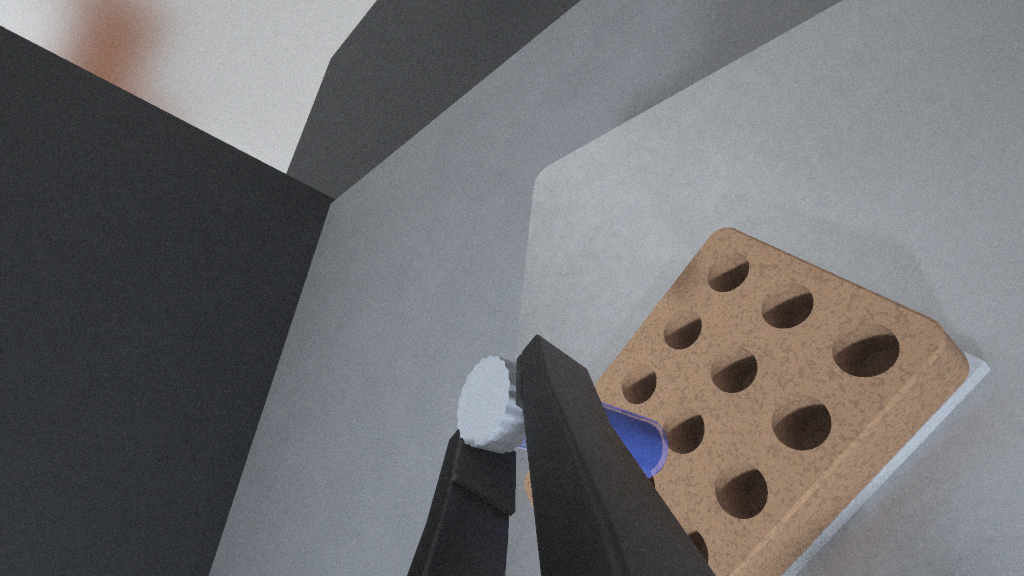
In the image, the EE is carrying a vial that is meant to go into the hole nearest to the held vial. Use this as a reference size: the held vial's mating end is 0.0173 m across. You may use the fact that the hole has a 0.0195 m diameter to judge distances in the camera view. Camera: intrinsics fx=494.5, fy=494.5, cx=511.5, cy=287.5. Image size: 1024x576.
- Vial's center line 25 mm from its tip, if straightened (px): [590, 426]

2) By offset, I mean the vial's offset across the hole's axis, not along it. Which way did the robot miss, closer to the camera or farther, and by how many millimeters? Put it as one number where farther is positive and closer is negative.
-0.7 mm

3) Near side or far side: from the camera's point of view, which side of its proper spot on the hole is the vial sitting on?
Near side

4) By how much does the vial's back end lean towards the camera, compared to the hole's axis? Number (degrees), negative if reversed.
-2

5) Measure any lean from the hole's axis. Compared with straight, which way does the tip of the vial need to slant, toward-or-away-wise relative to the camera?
Away from the camera
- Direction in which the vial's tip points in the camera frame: [0.79, 0.36, 0.50]
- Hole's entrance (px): [740, 489]
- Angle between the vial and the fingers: 67°

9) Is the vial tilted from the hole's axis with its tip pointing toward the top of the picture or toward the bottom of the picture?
Up

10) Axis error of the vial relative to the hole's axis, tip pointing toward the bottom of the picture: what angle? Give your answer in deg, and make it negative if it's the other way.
-3
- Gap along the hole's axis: 57.9 mm
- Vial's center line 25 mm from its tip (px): [586, 430]
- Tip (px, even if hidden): [646, 448]
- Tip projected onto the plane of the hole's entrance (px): [743, 486]
